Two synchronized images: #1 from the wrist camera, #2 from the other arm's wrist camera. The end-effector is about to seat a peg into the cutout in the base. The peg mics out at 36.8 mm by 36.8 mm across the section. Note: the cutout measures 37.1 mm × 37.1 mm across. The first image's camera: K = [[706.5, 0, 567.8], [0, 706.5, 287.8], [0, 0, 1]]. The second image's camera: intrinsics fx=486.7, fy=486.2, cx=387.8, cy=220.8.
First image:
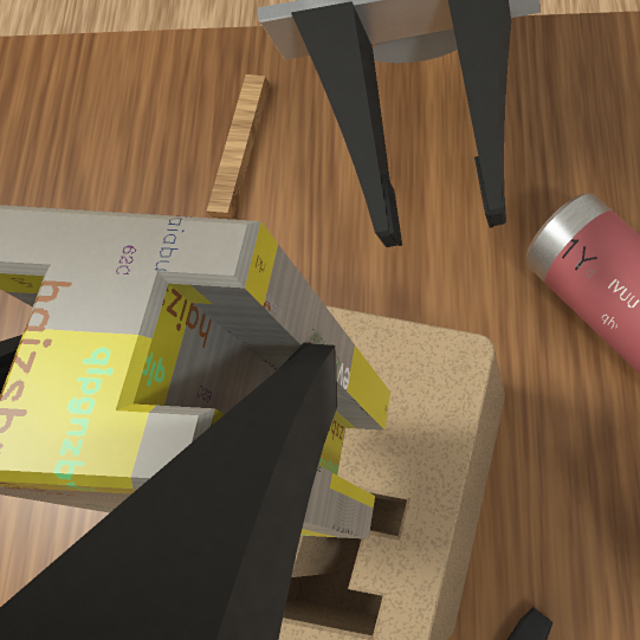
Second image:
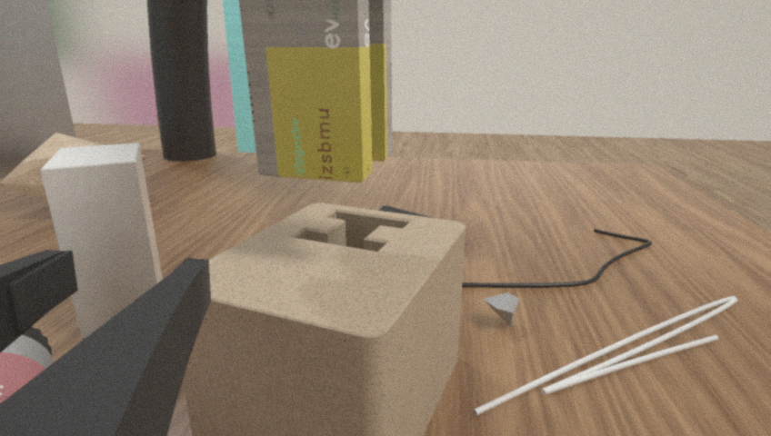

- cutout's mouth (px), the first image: (326, 553)
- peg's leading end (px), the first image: (308, 459)
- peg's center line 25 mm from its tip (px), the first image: (275, 440)
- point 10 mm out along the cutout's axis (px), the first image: (316, 553)
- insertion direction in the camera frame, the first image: [-0.04, 0.35, 0.94]
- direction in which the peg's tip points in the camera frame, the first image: [-0.04, 0.39, 0.92]
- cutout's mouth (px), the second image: (353, 227)
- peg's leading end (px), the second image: (330, 165)
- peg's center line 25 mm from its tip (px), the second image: (326, 94)
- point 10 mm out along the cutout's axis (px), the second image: (353, 205)
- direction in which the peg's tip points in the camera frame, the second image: [0.01, 0.93, 0.38]
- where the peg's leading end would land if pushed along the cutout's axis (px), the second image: (333, 247)
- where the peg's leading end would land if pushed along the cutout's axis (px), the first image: (342, 472)
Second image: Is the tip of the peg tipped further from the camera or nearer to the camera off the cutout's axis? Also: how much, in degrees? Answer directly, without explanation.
2 deg further
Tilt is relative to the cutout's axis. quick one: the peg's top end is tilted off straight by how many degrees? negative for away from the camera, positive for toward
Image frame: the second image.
+2°
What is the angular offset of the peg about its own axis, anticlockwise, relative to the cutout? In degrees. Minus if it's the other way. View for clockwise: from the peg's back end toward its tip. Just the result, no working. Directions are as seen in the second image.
+7
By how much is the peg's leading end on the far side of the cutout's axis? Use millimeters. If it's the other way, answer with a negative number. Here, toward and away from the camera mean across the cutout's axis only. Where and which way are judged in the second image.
-21.0
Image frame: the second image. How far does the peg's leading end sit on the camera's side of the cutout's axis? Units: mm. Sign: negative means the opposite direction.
+21.0
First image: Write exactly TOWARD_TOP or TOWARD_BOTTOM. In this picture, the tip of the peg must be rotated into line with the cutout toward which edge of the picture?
TOWARD_TOP
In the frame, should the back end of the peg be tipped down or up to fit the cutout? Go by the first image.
down
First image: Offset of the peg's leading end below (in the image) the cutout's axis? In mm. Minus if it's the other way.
-22.6
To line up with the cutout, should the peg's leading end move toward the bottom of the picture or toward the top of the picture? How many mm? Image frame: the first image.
22.6 mm down
